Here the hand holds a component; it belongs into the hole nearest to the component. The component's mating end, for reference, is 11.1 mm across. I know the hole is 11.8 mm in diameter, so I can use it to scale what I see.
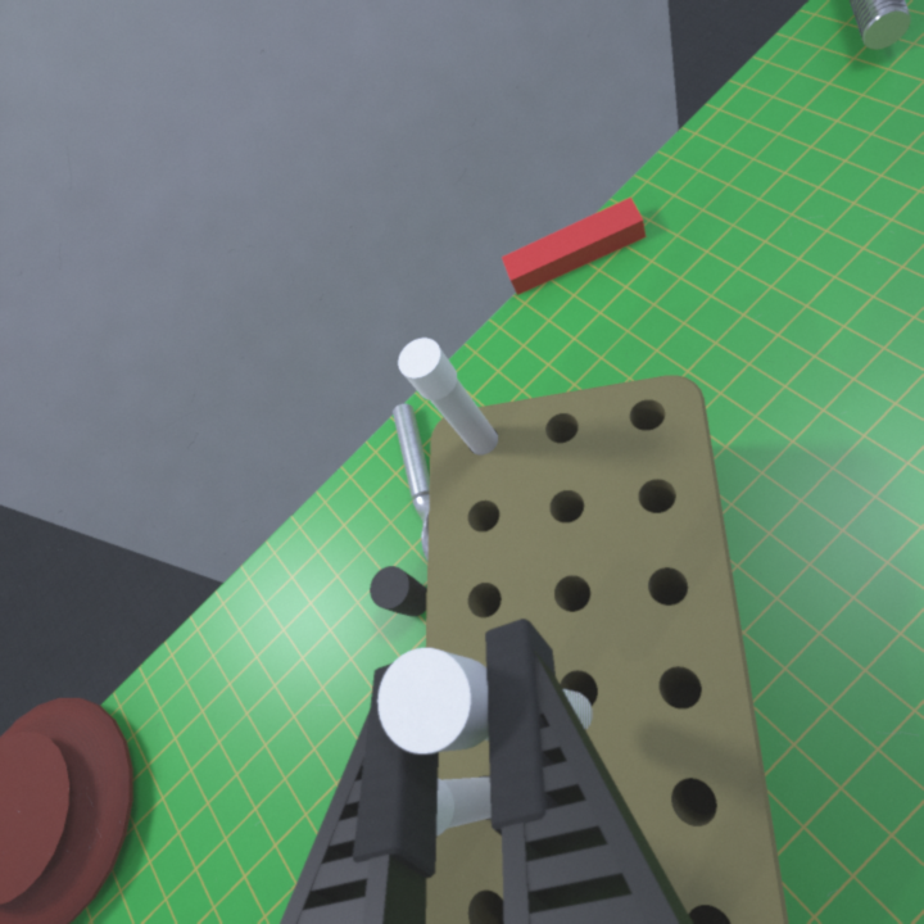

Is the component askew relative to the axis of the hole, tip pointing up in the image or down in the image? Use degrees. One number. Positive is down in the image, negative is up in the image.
-2
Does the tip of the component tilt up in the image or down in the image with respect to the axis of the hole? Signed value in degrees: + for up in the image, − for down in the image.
2
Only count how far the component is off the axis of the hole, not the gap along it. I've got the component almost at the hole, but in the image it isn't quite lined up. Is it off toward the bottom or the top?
bottom
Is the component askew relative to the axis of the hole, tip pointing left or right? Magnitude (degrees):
left, 1°
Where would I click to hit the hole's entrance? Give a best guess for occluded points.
(578, 690)
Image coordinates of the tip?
(572, 713)
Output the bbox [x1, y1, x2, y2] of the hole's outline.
[559, 670, 598, 711]
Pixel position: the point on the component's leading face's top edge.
(571, 693)
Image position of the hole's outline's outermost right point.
(598, 689)
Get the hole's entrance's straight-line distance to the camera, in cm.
21.9 cm
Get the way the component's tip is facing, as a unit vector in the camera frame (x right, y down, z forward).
[0.33, 0.34, 0.88]
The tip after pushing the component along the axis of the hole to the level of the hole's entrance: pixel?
(585, 716)
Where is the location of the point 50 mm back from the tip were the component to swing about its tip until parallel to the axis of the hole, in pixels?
(524, 698)
